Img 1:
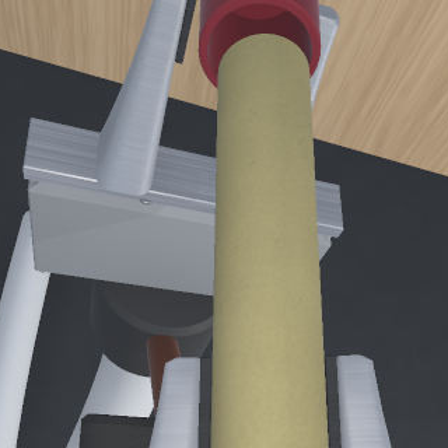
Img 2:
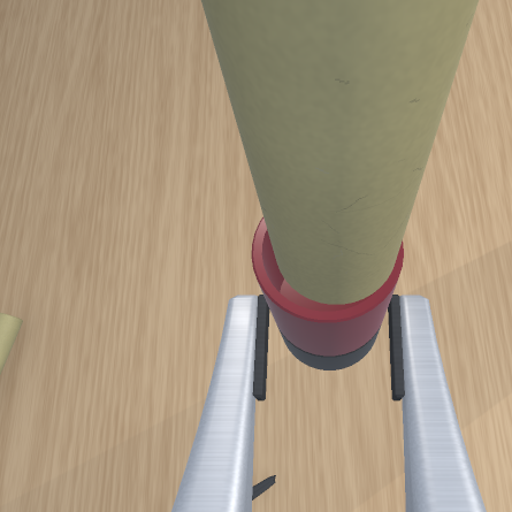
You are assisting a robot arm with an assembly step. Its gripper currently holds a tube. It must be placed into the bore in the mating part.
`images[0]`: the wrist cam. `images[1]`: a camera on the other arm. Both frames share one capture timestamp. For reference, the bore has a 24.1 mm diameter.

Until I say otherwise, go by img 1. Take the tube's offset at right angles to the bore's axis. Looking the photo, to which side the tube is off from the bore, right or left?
Right
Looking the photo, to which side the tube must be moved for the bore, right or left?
Left
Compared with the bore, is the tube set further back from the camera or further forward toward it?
Further back
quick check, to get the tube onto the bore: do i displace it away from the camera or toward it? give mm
toward the camera, 2.1 mm
